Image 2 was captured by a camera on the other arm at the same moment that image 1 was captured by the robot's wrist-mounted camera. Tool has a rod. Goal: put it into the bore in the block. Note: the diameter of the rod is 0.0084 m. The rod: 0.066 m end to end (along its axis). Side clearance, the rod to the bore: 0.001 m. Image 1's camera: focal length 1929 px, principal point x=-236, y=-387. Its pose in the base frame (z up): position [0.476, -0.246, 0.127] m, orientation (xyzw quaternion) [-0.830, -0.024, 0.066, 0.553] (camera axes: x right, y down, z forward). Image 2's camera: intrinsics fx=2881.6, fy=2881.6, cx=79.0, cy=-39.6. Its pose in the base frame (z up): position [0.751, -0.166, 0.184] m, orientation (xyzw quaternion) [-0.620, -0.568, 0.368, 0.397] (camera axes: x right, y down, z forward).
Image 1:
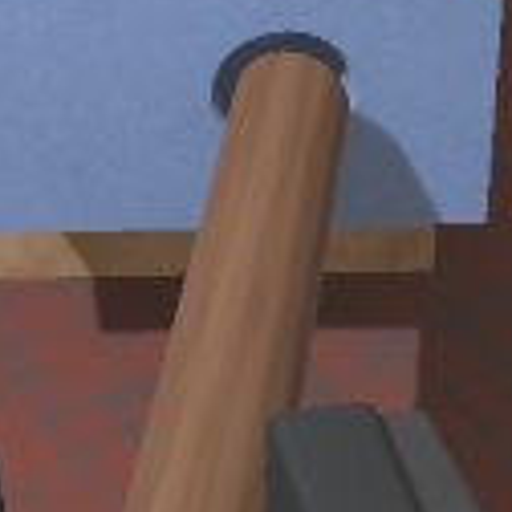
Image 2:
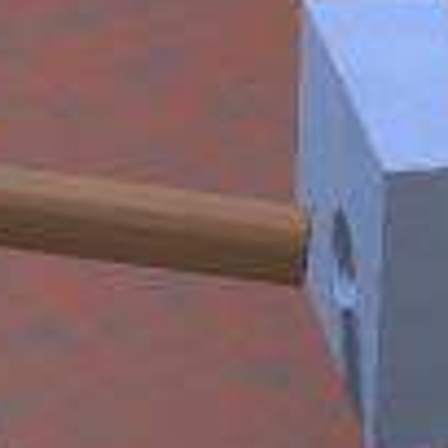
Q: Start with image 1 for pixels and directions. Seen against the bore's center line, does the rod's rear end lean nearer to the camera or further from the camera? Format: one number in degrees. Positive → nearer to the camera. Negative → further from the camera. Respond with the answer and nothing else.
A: 8
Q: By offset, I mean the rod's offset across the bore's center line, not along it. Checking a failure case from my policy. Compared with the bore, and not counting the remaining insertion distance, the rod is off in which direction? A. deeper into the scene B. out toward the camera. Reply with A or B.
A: B
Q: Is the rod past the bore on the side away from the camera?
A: No
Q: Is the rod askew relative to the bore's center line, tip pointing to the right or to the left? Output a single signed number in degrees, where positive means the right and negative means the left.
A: 15
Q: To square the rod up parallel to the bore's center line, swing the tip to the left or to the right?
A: left
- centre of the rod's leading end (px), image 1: x=292, y=100
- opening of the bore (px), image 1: x=284, y=92
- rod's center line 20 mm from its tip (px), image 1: x=257, y=263
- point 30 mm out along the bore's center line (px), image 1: x=368, y=380
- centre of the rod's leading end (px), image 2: x=307, y=247
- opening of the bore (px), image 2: x=343, y=262
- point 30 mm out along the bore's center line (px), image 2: x=56, y=283
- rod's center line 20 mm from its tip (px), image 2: x=117, y=222
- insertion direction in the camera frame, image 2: [0.99, -0.06, 0.12]
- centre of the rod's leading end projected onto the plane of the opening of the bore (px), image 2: x=343, y=245
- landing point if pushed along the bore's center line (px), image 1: x=283, y=70
